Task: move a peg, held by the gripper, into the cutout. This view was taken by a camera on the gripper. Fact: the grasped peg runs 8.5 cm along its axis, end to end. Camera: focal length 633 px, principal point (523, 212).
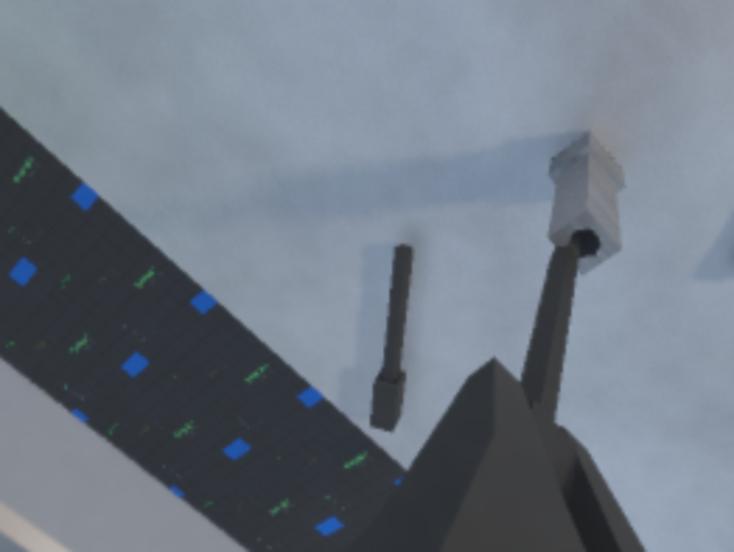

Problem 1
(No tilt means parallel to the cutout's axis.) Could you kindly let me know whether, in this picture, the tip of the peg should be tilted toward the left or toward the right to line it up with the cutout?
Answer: The tip should be tilted toward the left.

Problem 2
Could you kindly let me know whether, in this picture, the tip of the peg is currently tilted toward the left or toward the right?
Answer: The tip is tilted toward the right.

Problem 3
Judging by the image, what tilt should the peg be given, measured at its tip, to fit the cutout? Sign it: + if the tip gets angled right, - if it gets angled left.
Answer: -3°

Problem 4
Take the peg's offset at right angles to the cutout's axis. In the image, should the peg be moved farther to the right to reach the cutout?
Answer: Yes

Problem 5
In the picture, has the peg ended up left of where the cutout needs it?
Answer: Yes

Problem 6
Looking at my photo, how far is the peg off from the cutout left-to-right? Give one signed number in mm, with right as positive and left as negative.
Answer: -4.5 mm

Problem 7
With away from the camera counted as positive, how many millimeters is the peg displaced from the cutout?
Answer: 3.2 mm

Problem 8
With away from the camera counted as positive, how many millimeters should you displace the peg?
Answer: -3.2 mm
